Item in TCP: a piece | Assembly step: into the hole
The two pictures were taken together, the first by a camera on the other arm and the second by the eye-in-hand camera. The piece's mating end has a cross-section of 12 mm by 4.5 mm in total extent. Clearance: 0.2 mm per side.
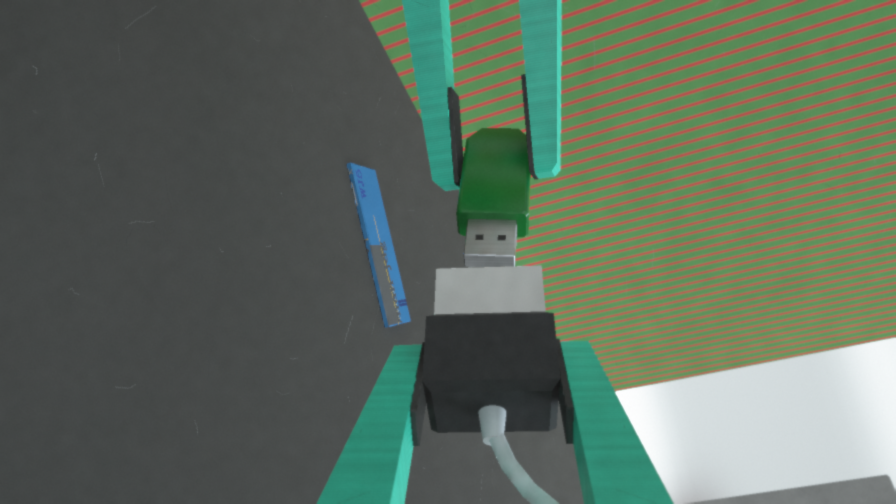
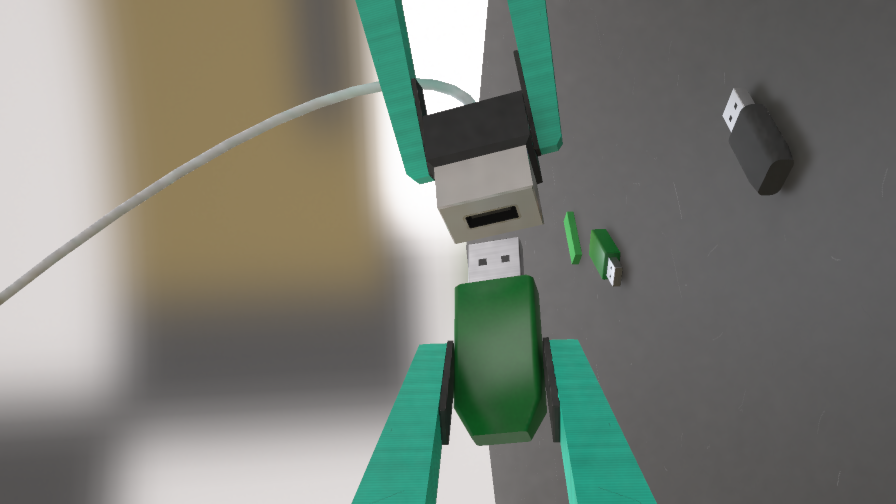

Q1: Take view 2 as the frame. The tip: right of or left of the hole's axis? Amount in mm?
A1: 0.1 mm left
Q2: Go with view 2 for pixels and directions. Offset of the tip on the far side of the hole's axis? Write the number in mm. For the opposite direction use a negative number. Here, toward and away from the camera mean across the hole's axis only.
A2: +0.1
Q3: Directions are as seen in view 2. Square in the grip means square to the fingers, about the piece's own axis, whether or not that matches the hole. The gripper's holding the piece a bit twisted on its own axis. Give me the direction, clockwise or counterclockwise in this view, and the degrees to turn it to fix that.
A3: Clockwise, 11°
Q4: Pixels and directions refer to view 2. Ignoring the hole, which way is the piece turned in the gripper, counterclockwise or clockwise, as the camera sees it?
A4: It's turned counterclockwise in the gripper.
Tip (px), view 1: (489, 261)
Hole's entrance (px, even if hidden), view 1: (489, 288)
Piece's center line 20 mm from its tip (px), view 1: (494, 202)
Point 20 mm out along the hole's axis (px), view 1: (488, 226)
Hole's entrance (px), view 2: (492, 217)
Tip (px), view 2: (495, 245)
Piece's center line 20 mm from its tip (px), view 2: (497, 320)
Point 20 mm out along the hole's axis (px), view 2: (501, 287)
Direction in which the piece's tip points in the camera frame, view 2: [0.01, -0.82, 0.58]
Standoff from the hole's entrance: 8.3 mm
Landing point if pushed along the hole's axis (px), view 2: (491, 217)
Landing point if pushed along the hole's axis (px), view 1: (489, 288)
